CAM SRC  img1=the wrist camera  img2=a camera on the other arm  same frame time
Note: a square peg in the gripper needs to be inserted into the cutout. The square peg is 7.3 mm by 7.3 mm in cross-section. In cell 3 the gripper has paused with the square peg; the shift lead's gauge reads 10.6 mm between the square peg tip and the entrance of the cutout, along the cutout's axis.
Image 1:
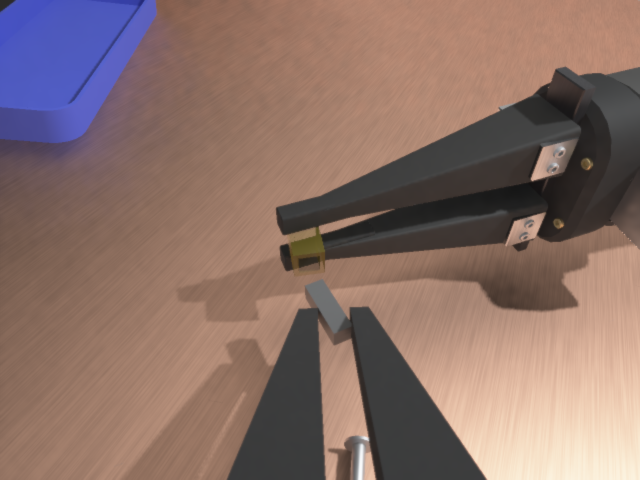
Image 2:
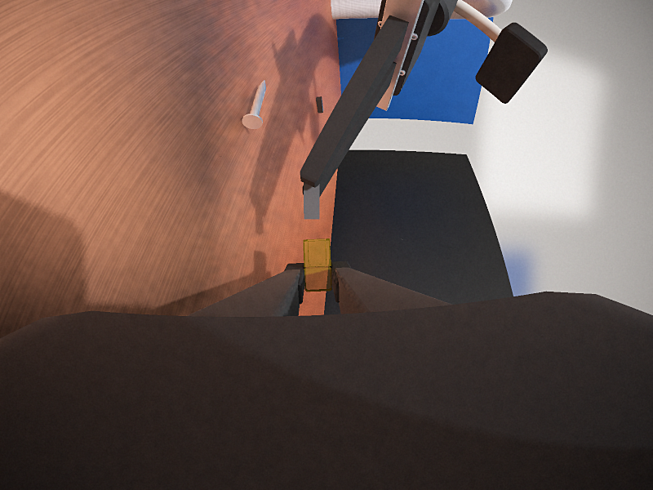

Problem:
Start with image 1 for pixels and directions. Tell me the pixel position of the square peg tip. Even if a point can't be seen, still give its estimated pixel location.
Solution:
(313, 288)
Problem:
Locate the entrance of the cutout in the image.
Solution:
(309, 264)
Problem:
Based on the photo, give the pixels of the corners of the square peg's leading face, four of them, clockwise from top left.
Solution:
(304, 285), (322, 278), (322, 291), (305, 298)
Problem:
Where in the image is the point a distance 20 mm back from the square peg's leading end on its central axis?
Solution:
(338, 327)
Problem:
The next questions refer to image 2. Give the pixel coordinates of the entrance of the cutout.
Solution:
(316, 240)
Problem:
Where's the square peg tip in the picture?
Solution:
(311, 218)
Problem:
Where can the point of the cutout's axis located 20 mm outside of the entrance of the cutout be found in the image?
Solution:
(314, 199)
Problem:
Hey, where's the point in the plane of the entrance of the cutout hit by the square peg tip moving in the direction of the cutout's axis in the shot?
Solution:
(312, 240)
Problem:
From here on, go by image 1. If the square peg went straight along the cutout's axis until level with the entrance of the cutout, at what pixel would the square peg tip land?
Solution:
(309, 267)
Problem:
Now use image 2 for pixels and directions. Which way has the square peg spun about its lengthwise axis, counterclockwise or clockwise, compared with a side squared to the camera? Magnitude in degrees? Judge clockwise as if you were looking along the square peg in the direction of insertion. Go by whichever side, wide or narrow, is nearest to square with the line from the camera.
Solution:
Can't tell exactly from this view: somewhere between 23.0° clockwise and 9.0° counterclockwise. A closer look or another angle would help.
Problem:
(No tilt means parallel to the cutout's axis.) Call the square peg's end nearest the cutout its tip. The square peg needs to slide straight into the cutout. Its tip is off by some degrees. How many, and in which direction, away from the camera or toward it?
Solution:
16.0 degrees, away from the camera.
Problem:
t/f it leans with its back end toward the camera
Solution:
true
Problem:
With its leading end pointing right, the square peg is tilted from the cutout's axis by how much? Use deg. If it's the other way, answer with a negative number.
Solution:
-1.6
